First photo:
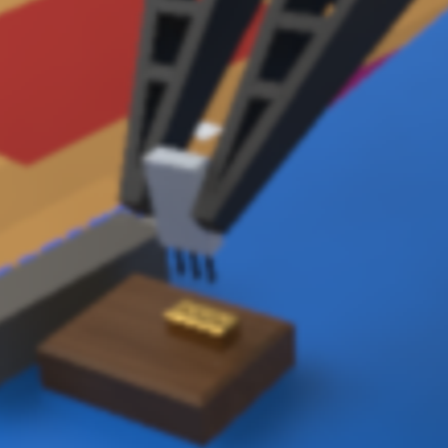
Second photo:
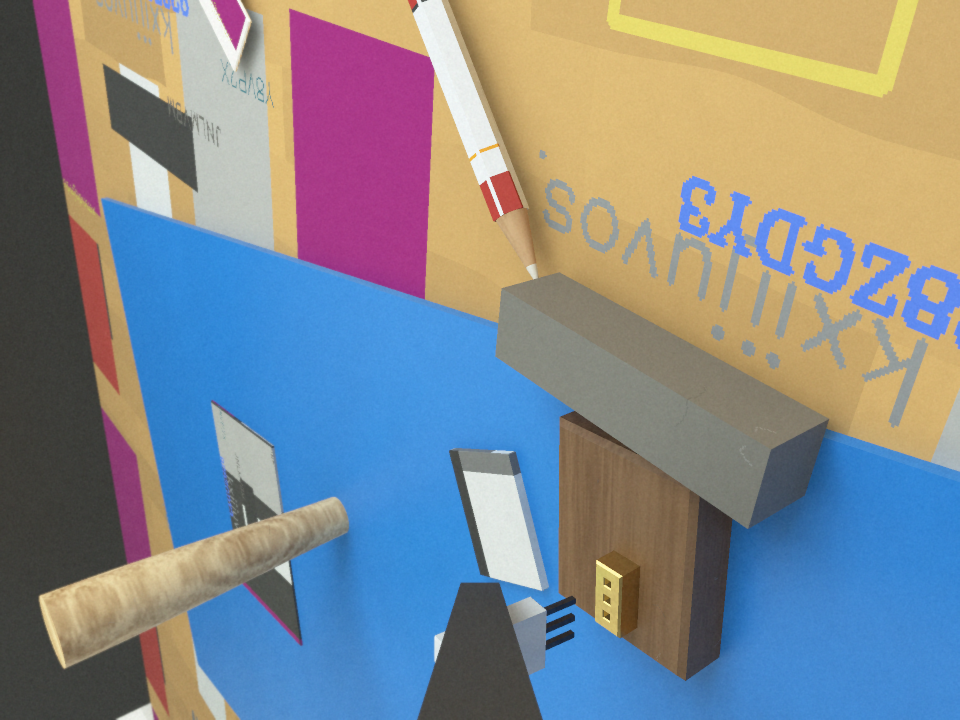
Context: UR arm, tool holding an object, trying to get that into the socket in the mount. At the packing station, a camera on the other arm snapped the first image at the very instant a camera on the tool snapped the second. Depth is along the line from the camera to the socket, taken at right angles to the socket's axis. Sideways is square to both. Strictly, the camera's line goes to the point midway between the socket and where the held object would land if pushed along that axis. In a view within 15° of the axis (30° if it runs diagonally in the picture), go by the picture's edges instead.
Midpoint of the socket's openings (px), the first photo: [202, 315]
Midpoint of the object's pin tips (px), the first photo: [197, 277]
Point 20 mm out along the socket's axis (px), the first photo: [196, 224]
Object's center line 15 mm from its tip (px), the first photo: [185, 210]
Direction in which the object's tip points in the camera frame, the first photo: [0.18, 0.81, 0.56]
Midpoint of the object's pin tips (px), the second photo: [573, 616]
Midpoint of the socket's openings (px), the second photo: [606, 600]
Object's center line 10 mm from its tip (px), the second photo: [526, 637]
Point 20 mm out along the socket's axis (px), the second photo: [521, 649]
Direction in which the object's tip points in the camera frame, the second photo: [0.84, -0.19, 0.51]
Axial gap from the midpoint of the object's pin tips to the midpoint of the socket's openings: 8.2 mm
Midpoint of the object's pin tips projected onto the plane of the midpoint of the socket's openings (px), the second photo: [606, 597]
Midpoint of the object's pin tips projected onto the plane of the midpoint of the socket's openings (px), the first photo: [199, 314]
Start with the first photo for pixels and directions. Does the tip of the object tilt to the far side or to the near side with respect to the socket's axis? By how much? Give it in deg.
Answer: 3° to the far side
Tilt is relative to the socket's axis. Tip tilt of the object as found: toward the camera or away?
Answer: As found, the tip is tilted 3° away from the camera.
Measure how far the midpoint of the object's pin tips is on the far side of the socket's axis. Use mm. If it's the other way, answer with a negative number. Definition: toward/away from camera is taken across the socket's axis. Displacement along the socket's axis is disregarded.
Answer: 0.4
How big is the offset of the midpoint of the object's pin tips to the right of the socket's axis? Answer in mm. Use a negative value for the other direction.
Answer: -0.5
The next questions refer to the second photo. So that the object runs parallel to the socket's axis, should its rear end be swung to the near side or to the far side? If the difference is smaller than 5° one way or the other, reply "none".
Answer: none
